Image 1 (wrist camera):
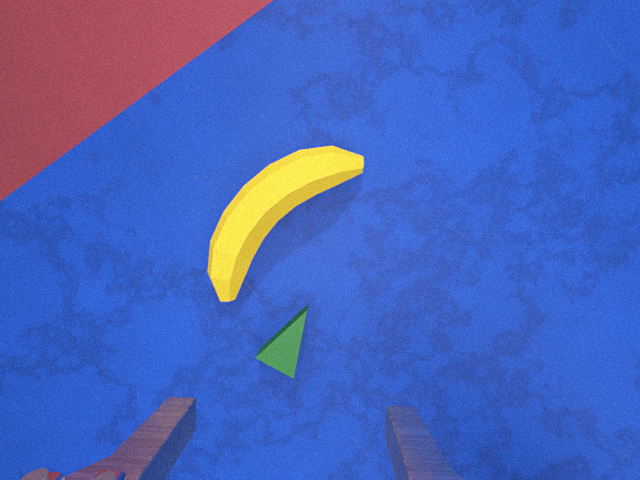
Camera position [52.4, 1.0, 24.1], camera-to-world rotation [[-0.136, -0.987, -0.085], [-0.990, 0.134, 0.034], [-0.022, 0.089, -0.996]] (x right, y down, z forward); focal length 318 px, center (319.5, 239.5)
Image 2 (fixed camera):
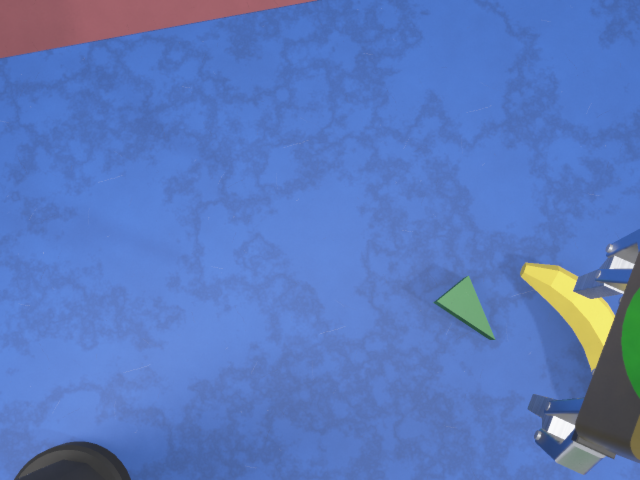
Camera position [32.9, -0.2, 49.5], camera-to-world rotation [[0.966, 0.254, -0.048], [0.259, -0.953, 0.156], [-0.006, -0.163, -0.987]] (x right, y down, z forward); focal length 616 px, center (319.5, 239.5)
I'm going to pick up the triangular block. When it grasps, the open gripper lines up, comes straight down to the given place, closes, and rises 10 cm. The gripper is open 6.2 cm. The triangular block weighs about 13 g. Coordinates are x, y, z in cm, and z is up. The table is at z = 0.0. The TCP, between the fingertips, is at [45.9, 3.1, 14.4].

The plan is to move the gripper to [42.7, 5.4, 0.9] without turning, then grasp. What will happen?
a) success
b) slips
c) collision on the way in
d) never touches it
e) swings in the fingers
a

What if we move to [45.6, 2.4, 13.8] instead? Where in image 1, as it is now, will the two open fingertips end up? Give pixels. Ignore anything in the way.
[224, 409] and [404, 417]

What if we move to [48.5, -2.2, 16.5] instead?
[352, 349] and [608, 358]
